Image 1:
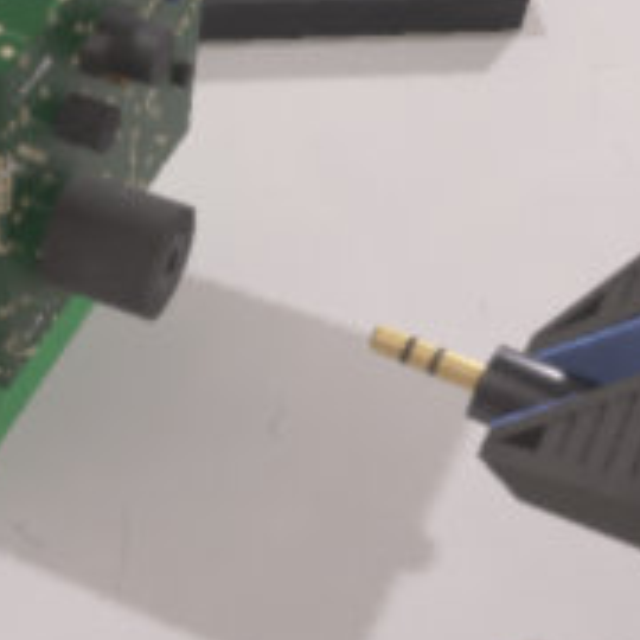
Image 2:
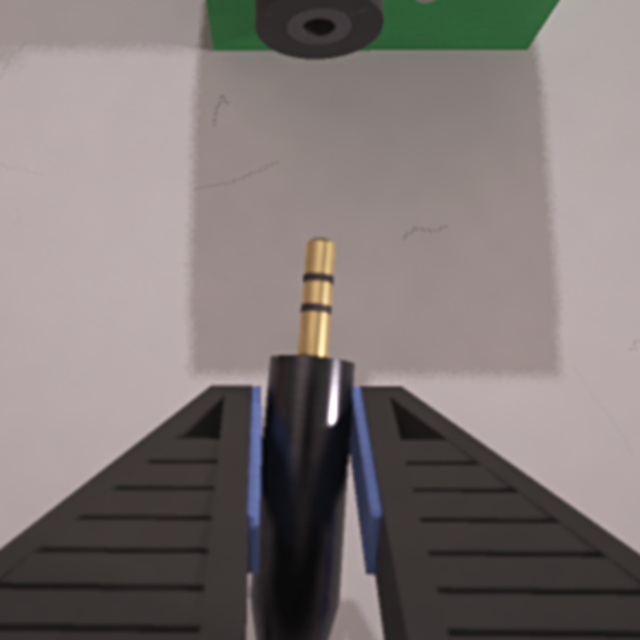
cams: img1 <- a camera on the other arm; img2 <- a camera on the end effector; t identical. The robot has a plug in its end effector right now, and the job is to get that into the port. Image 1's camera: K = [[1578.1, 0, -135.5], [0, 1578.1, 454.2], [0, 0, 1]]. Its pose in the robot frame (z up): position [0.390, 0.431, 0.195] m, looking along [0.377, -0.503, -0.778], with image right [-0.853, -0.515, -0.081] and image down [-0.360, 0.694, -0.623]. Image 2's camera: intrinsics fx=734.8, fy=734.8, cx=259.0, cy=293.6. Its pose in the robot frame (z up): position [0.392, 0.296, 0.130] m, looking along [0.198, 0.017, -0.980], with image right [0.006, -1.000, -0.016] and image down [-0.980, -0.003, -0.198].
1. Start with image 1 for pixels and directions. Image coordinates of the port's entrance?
(170, 263)
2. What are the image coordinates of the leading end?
(373, 335)
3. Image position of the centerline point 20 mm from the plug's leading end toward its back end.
(533, 401)
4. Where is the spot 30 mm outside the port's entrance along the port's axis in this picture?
(399, 341)
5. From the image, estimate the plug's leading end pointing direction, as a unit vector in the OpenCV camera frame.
[-0.81, -0.42, 0.42]
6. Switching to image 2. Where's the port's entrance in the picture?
(318, 27)
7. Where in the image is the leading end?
(321, 240)
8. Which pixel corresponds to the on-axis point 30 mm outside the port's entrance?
(321, 265)
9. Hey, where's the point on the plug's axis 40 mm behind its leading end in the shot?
(293, 606)
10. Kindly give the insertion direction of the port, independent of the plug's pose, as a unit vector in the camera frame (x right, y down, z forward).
[0.01, -0.98, 0.20]
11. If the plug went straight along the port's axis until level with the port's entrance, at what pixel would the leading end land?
(318, 29)
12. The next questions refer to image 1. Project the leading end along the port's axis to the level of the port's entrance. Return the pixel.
(170, 266)
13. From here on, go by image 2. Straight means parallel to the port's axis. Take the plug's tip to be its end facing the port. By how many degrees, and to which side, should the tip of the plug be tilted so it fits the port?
5° to the left
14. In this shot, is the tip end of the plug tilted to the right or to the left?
It's tilted to the right.
